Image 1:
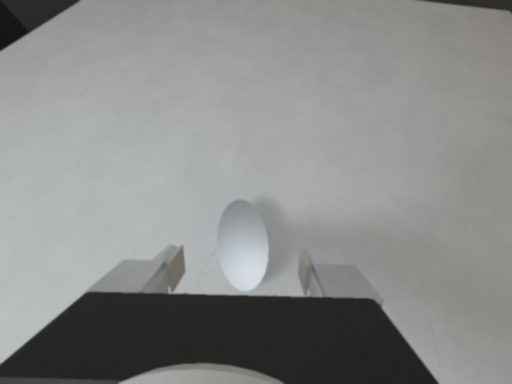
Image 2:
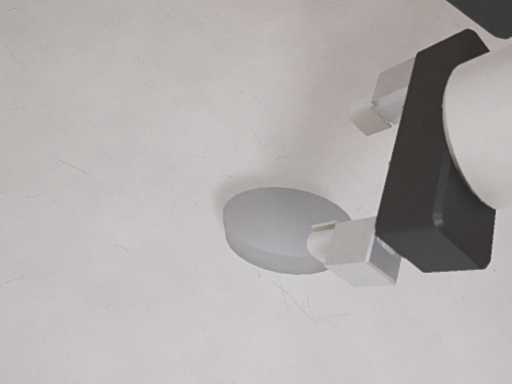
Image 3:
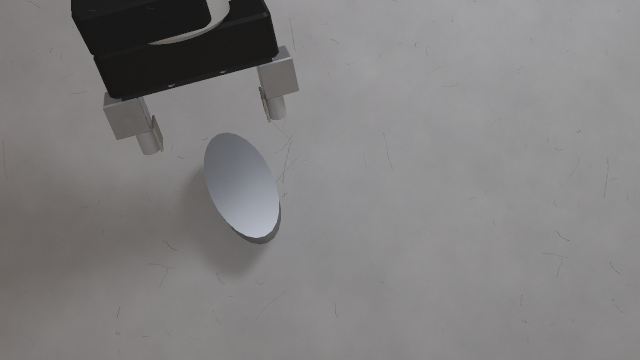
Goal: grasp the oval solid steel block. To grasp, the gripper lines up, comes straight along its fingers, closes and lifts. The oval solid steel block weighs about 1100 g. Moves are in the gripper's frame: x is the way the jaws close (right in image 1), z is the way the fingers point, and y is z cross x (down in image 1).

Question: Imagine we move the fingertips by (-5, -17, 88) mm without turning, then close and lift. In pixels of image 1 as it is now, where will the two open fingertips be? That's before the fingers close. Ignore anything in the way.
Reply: (209, 197) and (278, 198)

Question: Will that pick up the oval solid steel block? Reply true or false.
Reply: false

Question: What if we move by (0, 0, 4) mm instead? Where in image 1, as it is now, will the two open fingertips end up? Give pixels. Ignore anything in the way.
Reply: (187, 254) and (298, 257)

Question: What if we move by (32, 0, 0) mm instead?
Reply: (233, 259) and (347, 262)
